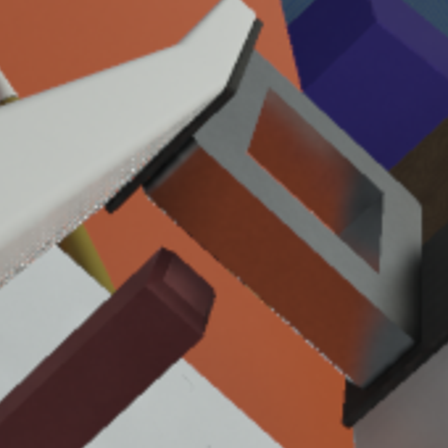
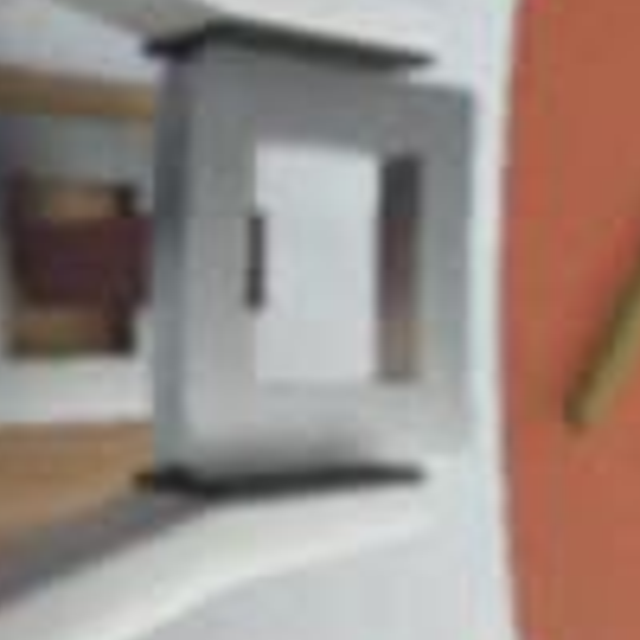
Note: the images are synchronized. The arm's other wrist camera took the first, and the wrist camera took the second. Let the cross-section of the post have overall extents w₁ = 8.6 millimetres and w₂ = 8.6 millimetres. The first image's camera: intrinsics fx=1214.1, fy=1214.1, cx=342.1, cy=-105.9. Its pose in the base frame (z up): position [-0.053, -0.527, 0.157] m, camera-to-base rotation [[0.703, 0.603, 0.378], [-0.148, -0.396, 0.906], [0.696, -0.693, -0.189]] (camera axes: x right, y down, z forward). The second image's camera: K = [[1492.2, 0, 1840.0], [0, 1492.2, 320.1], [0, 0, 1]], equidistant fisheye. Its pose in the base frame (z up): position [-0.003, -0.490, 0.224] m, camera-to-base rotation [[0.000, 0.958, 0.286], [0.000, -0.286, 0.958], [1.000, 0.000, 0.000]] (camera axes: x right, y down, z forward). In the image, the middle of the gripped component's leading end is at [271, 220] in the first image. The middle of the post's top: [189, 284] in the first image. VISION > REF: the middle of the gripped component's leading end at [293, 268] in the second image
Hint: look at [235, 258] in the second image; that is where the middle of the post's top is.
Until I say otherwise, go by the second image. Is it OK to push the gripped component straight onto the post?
Yes. It's lined up and straight, so guide it straight on.
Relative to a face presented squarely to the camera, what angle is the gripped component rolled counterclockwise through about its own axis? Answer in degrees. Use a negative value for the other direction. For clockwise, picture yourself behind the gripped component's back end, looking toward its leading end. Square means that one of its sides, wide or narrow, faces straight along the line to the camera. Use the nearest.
-4
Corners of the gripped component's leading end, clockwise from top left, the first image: [194, 76], [377, 244], [366, 397], [136, 190]
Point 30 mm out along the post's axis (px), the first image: [378, 106]
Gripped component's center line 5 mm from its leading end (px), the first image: [303, 190]
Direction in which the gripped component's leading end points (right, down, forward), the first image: [-0.69, 0.70, 0.19]
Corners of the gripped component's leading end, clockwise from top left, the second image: [161, 54], [432, 97], [427, 449], [152, 474]
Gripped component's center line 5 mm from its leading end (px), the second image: [321, 266]
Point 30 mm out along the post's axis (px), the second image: [401, 248]
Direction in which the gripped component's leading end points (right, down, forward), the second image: [-1.00, 0.00, 0.00]
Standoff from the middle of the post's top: 12 mm
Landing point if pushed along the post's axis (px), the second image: [232, 271]
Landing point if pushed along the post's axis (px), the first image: [196, 291]
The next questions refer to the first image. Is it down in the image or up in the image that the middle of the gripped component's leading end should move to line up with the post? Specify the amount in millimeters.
1 mm up
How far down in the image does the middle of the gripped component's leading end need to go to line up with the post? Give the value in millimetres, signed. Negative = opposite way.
-1
